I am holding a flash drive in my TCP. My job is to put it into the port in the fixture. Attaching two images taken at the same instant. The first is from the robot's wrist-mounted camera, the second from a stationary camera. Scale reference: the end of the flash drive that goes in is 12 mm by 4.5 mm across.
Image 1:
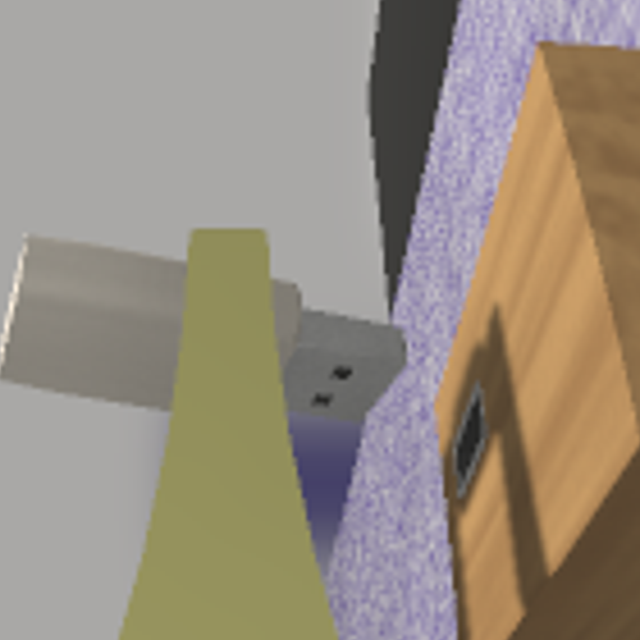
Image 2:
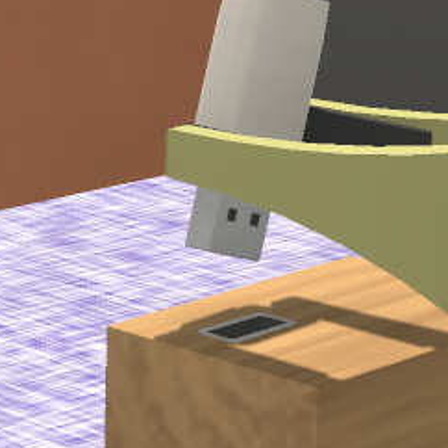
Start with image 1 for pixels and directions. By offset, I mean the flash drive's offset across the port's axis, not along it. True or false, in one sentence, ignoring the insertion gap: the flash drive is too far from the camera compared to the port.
True, it is too far from the camera.
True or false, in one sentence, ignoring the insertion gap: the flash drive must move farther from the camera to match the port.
False, it must not move farther from the camera.
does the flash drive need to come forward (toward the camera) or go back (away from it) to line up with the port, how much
forward, 1.5 mm
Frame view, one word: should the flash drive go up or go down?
down
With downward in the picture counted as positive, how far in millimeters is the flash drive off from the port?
-6.7 mm
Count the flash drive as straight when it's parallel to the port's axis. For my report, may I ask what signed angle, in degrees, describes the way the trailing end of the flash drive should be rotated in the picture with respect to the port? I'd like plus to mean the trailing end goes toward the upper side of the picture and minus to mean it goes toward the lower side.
-9°
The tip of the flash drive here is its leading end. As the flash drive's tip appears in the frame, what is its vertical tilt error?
Tip tilted down
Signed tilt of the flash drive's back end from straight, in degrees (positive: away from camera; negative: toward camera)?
-15°
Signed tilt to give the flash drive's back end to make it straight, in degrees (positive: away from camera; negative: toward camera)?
+15°
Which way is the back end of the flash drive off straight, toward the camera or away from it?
Toward the camera, by 15°.
